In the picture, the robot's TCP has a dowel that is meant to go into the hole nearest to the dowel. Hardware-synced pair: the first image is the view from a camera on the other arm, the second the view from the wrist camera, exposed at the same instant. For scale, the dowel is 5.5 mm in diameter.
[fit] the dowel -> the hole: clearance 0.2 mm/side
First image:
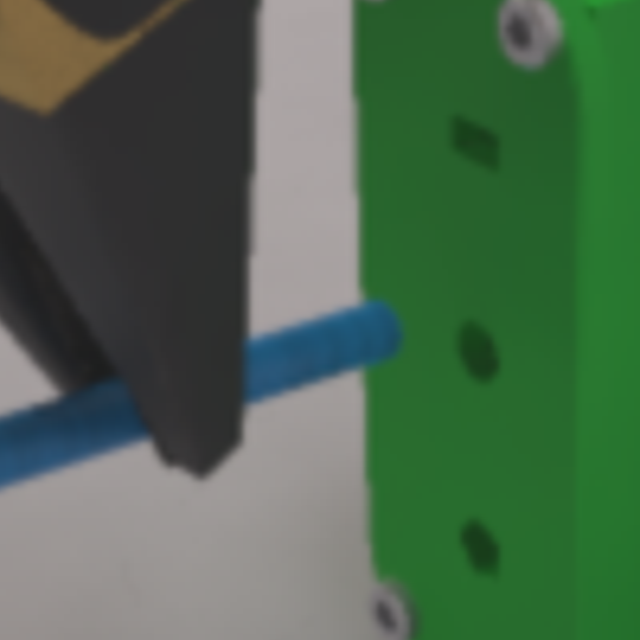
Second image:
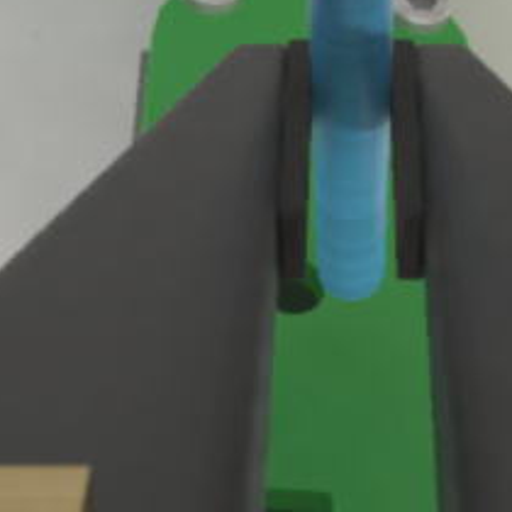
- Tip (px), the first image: x=379, y=329
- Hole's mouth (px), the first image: x=477, y=352
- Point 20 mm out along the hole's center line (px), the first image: x=296, y=424
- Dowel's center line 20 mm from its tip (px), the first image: x=213, y=383
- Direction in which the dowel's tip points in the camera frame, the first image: [0.69, -0.13, 0.71]
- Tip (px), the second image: x=351, y=269
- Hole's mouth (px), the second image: x=291, y=285
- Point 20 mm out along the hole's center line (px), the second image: x=324, y=140
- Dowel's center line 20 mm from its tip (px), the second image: x=351, y=145
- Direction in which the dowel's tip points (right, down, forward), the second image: [0.00, 0.61, 0.79]
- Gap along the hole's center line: 8.0 mm
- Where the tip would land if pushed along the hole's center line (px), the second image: x=336, y=322
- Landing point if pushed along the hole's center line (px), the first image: x=449, y=303
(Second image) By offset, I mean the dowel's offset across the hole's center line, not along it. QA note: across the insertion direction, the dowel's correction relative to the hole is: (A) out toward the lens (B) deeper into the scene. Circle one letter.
B
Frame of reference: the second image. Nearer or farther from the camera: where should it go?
farther
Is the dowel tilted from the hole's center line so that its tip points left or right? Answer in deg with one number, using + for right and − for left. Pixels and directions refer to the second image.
+7
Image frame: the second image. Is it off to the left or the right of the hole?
right
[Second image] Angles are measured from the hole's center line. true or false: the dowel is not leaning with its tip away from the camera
false
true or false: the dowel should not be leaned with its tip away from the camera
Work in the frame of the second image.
true
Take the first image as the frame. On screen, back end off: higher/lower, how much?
Higher, 2°
